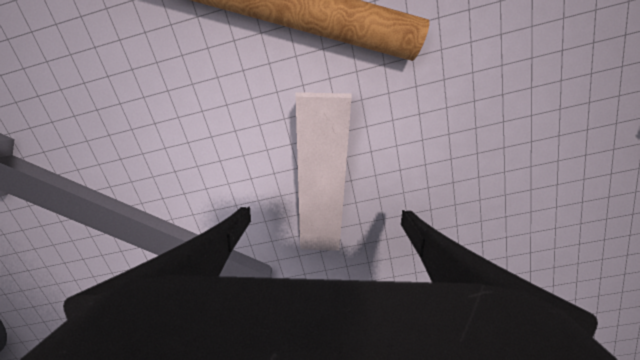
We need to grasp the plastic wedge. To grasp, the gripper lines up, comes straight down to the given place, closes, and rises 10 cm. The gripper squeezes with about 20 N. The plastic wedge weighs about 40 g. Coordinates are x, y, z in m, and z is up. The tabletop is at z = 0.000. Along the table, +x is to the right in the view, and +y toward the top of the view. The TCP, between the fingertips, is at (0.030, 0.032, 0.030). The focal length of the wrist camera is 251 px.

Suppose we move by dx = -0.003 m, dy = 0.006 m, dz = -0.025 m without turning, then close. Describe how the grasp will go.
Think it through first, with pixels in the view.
Open fingertips: (257, 188) and (387, 191)
Their height above the table: 0.005 m
Way in: clear.
The fingers overlap it by 0.010 m from their tips.
Width at the pads: 0.027 m
Once gripped, the pads press on it head-on.
Weight: about 40 g
Center of mass: (322, 160), 0.020 m horizontally from the middle of where it's gripped
The pads can hold that.
Answer: It's held firmly, and lifts cleanly.

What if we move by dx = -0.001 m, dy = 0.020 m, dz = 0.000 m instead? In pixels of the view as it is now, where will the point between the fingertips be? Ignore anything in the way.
(324, 181)

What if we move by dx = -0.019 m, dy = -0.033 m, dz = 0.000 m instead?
(294, 265)

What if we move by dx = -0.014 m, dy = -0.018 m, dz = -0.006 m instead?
(302, 238)

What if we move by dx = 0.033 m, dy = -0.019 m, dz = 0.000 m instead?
(381, 245)

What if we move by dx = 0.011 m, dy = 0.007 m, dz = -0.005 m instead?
(345, 201)

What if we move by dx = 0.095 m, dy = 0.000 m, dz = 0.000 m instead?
(497, 217)
